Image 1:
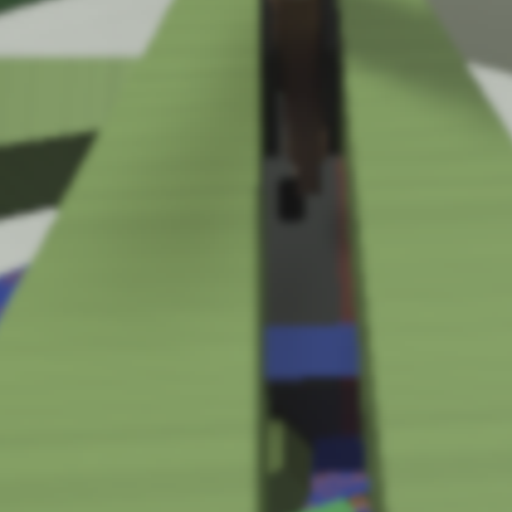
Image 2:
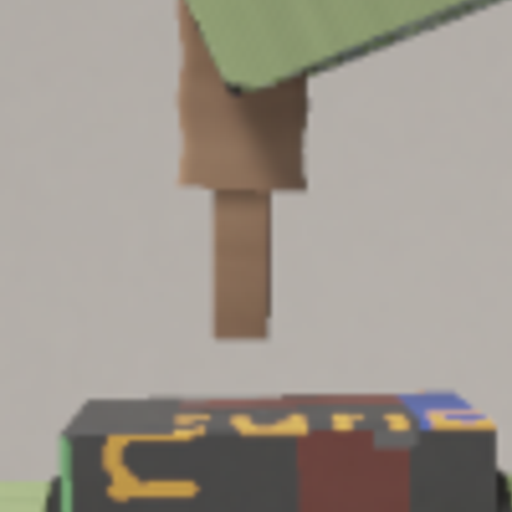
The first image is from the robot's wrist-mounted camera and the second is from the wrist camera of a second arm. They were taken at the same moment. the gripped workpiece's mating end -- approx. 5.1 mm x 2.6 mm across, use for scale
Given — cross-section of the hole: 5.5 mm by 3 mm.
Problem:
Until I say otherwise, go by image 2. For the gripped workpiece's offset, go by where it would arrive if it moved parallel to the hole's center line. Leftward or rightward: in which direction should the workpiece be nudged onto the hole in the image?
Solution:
Leftward

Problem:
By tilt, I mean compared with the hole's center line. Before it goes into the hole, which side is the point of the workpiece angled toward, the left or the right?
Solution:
It's angled toward the left.

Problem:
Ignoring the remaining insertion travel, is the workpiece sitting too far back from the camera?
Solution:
Yes.

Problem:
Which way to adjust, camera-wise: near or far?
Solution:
Near.

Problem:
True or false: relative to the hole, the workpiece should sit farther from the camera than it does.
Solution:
False
